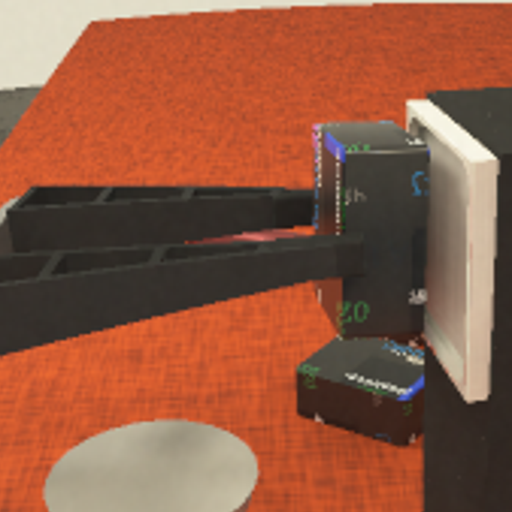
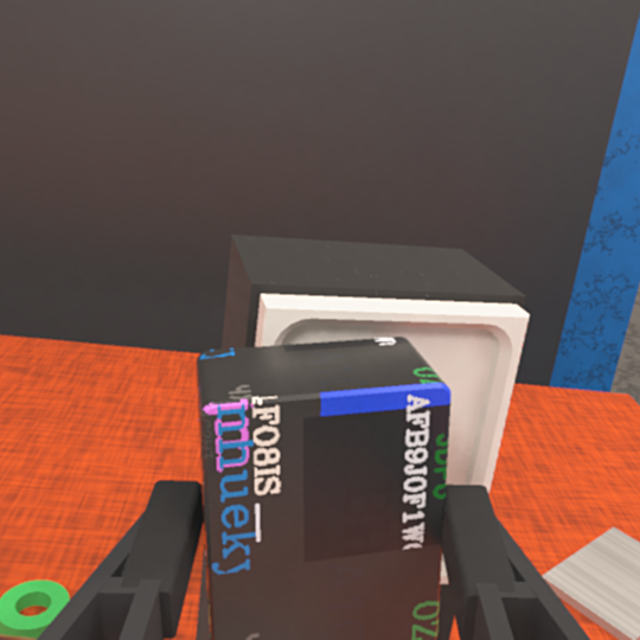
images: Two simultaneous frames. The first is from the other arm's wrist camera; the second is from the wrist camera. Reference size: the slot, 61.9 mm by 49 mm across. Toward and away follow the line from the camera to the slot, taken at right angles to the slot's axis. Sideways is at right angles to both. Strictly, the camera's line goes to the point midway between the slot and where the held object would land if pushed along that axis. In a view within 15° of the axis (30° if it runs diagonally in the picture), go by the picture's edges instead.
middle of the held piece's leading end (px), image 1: (407, 224)
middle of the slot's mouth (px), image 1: (435, 246)
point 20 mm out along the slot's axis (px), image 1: (367, 254)
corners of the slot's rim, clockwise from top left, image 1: (410, 119), (466, 171), (461, 381), (410, 307)
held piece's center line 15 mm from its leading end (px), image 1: (357, 226)
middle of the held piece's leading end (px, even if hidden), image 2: (306, 467)
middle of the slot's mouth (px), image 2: (379, 460)
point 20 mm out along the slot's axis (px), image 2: (409, 517)
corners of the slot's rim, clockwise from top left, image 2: (284, 326), (508, 333), (456, 569), (254, 583)
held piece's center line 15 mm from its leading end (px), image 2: (320, 508)
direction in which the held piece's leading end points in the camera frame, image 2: [-0.22, -0.28, 0.94]
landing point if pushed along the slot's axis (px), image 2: (303, 459)
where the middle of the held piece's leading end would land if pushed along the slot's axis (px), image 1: (417, 223)

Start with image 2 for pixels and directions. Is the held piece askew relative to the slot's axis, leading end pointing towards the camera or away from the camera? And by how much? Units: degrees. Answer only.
4° away

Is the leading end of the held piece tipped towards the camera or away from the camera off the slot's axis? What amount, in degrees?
4° away

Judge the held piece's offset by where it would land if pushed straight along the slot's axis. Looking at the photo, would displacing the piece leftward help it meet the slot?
No

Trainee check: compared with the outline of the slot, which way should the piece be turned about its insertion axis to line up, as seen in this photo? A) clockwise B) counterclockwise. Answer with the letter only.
A

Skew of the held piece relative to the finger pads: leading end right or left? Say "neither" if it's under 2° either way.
left

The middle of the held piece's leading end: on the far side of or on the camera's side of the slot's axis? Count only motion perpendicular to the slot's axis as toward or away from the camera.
camera's side

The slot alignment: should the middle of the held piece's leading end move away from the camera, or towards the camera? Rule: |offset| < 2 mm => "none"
away

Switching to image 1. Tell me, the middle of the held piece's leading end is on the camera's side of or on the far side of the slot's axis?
far side
